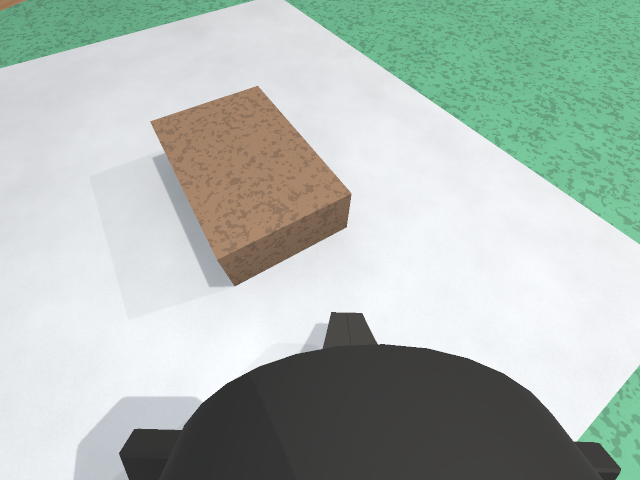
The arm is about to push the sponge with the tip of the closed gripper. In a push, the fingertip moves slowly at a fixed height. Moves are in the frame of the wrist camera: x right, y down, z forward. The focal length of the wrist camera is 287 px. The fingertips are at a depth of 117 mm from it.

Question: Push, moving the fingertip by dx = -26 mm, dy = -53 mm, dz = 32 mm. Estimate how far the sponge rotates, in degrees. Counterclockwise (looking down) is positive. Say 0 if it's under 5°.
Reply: 6

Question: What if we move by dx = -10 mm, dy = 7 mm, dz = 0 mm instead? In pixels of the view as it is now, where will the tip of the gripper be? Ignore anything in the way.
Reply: (320, 336)
